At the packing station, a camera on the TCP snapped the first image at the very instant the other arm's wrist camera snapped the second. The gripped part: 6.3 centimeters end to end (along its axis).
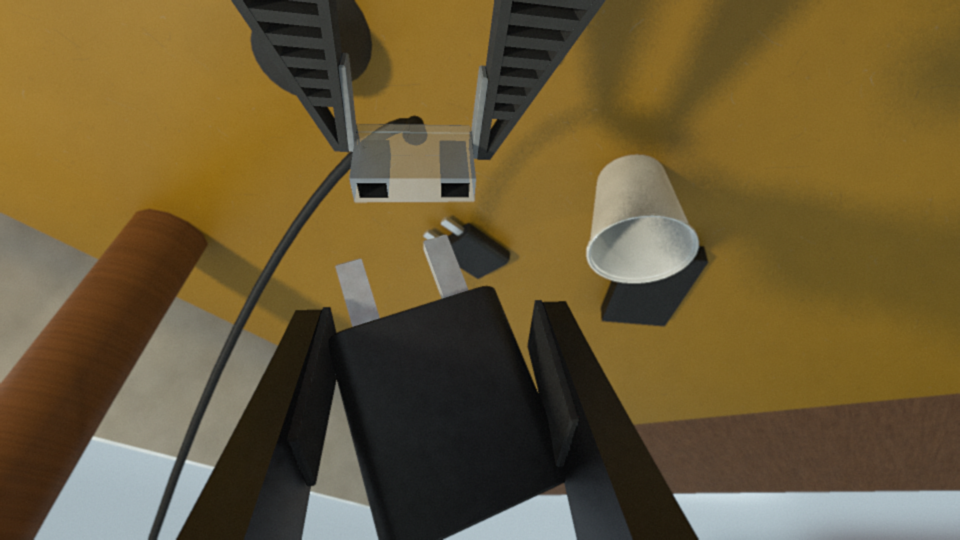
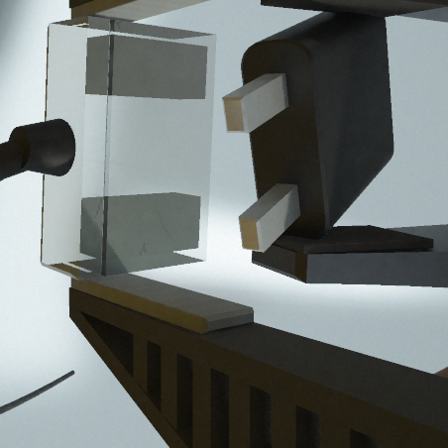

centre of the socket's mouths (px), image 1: [414, 190]
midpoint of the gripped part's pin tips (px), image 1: [392, 251]
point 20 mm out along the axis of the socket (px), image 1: [414, 247]
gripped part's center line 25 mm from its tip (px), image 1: [423, 343]
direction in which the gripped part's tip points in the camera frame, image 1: [-0.36, -0.87, 0.33]
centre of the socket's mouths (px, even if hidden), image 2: [189, 147]
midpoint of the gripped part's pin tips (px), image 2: [242, 177]
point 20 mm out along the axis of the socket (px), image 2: [272, 146]
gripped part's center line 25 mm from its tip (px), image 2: [297, 134]
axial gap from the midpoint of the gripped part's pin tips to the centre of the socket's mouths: 17.7 mm
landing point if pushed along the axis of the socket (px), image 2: [167, 180]
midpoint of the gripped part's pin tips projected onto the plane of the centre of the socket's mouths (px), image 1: [395, 201]
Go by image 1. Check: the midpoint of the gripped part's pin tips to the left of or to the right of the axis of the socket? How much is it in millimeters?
5.1 mm left
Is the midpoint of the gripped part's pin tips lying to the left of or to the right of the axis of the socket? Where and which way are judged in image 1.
left
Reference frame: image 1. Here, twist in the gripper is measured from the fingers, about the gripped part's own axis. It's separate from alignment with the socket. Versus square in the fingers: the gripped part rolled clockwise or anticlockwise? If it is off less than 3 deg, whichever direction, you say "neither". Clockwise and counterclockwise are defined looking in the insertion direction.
neither
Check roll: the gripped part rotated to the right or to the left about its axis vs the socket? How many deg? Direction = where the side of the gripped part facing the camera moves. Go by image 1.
0.0 deg
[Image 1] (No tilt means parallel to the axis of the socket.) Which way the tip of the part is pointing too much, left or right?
It points too much to the left.
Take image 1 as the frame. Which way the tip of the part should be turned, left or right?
It should be turned to the right.
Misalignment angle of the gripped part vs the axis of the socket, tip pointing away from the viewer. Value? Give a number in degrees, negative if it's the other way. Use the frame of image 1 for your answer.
-11.5
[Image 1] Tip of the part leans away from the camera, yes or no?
No
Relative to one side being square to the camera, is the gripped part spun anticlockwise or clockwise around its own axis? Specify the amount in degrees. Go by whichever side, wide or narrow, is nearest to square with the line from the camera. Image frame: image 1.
4.6 deg clockwise
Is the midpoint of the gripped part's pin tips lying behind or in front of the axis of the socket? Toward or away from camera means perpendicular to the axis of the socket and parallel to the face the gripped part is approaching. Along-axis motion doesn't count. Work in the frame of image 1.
behind
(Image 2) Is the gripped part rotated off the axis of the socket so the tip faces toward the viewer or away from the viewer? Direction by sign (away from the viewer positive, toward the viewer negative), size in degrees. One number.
-11.3
